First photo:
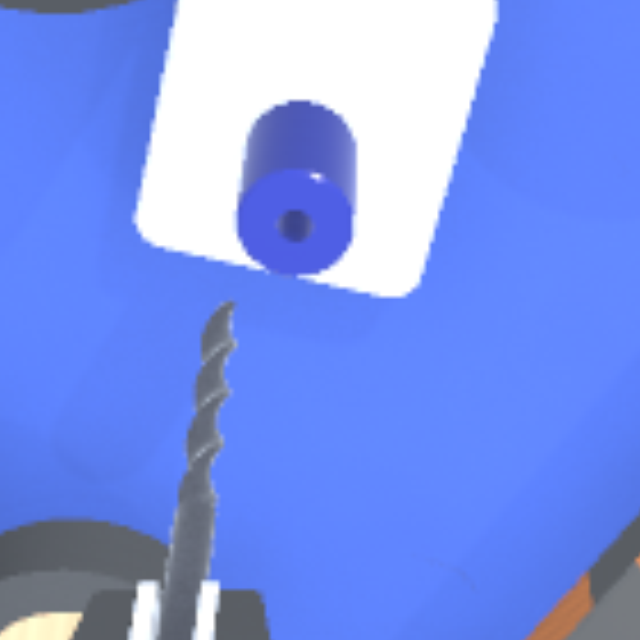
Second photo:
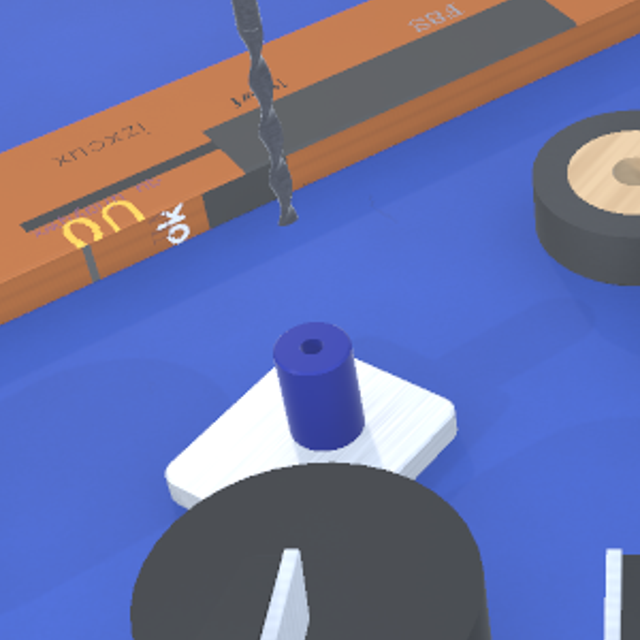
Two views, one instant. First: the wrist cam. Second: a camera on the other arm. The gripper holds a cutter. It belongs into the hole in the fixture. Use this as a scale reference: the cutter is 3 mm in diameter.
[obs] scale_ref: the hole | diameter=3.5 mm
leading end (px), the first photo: (223, 313)
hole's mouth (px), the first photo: (294, 226)
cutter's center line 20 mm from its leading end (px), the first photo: (205, 440)
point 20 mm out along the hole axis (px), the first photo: (286, 327)
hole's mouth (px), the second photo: (311, 346)
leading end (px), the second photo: (288, 221)
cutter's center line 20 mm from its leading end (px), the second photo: (263, 95)
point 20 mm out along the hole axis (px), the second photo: (290, 241)
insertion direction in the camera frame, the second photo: [0.01, 0.65, 0.76]
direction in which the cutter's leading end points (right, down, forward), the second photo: [0.01, 0.65, 0.76]
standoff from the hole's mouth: 30.2 mm
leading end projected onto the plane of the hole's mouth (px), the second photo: (320, 384)
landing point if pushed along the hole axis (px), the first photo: (244, 158)

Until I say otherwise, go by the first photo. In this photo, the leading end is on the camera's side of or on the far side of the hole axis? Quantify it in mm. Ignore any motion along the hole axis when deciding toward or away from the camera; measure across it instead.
6.5 mm to the camera's side

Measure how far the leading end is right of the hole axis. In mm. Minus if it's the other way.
-5.6

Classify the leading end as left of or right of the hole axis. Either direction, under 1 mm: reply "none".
left
